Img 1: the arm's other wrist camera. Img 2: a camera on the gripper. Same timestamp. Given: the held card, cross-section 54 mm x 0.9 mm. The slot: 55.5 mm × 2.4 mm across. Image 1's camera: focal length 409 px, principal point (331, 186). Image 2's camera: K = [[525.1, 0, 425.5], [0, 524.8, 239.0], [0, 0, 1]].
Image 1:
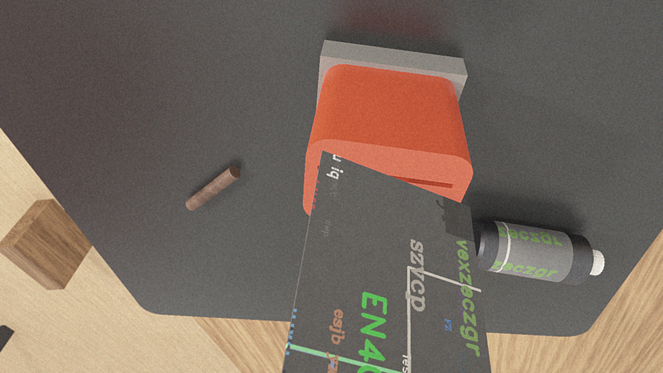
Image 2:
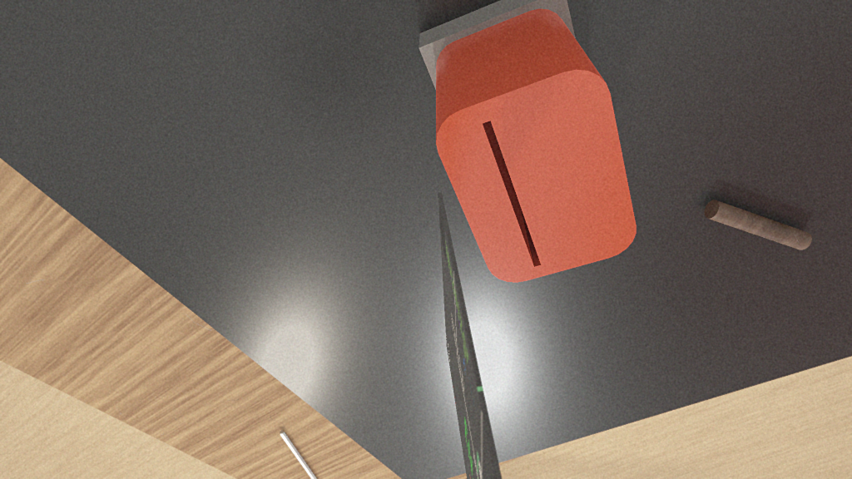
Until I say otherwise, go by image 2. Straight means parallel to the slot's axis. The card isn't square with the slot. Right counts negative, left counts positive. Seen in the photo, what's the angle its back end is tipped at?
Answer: -6°
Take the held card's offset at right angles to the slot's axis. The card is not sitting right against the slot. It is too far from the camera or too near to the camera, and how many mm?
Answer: Too far from the camera, by 4.7 mm.
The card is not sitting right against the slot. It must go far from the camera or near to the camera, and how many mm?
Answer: Near to the camera, by 4.7 mm.
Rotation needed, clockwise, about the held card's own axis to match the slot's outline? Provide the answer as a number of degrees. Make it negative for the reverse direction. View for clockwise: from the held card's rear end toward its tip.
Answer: -18
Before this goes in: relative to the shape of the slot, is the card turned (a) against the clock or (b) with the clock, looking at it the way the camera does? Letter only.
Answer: b
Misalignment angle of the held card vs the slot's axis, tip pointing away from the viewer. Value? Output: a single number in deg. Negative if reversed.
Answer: 1
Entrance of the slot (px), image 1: (385, 177)
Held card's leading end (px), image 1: (399, 179)
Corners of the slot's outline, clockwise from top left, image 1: (317, 165), (453, 184), (451, 188), (317, 169)
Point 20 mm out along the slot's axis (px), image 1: (384, 213)
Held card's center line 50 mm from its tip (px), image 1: (397, 333)
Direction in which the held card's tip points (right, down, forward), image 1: [0.11, -0.76, 0.64]
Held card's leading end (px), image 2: (444, 276)
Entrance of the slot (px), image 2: (514, 201)
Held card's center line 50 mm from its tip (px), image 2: (472, 438)
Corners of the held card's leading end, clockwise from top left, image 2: (438, 197), (441, 196), (449, 341), (446, 341)
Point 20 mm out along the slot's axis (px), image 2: (523, 241)
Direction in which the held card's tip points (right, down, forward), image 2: [-0.08, -0.58, 0.81]
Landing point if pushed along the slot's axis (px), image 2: (443, 222)
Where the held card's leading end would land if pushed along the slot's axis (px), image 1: (397, 132)
